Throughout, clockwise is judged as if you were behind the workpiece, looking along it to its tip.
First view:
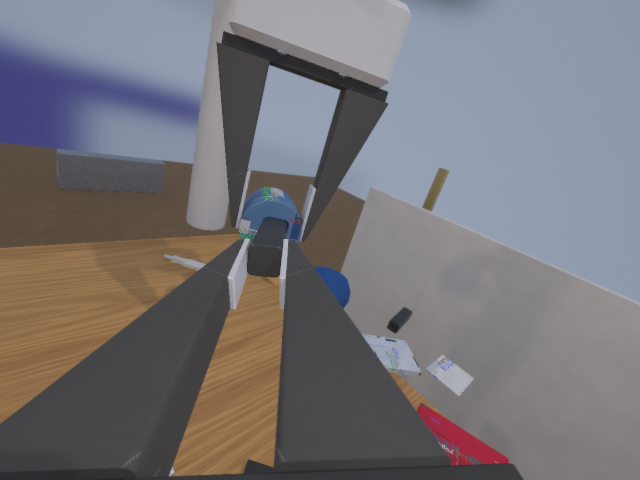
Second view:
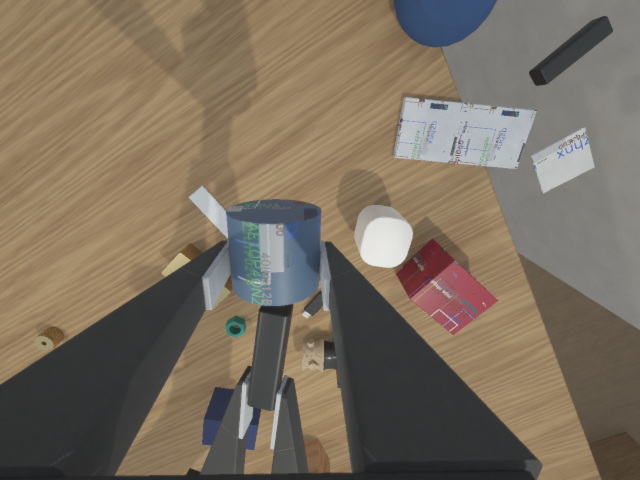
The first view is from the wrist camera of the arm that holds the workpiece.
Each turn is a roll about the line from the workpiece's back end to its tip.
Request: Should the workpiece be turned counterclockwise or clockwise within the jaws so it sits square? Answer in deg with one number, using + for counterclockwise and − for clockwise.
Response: 6.3

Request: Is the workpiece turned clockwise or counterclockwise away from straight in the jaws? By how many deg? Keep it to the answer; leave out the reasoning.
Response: 6.3° clockwise
